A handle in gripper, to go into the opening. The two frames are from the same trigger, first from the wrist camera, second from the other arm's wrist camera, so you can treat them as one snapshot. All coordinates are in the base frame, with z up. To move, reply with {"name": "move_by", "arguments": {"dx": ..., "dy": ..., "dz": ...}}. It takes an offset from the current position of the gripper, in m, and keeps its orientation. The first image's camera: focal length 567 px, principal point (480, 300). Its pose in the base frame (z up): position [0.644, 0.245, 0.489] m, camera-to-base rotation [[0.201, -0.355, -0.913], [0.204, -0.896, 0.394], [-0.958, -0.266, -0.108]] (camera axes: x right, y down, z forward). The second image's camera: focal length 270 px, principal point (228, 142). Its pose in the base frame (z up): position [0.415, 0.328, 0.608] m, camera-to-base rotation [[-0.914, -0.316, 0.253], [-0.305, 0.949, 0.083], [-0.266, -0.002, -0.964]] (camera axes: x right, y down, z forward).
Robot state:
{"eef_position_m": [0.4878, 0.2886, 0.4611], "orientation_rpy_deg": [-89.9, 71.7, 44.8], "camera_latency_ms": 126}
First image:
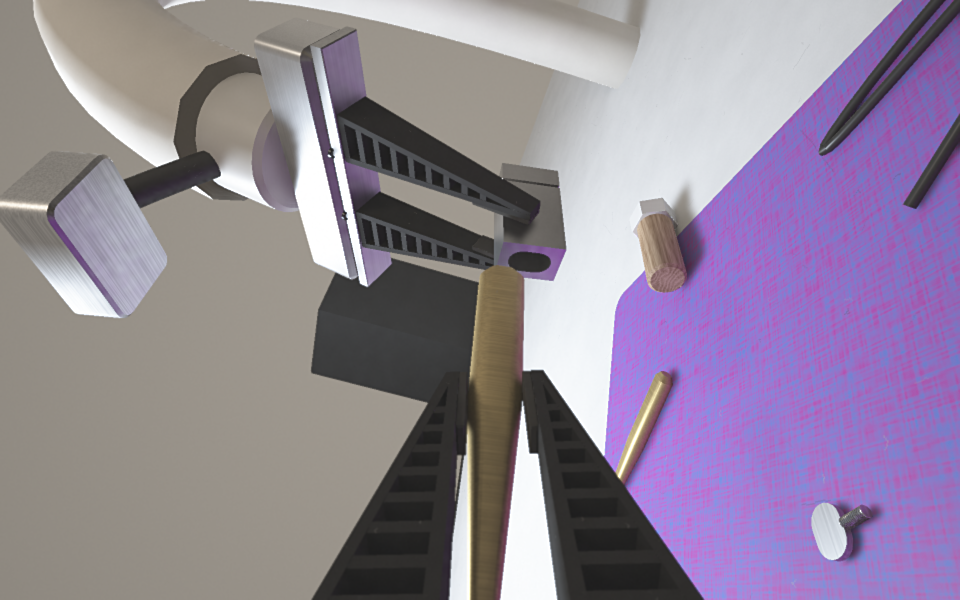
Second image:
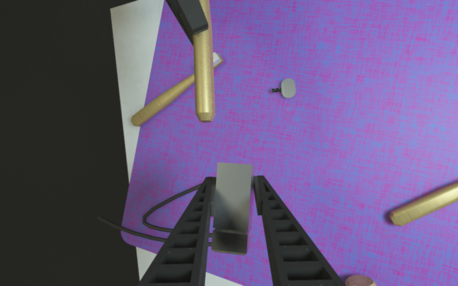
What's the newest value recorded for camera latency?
126 ms
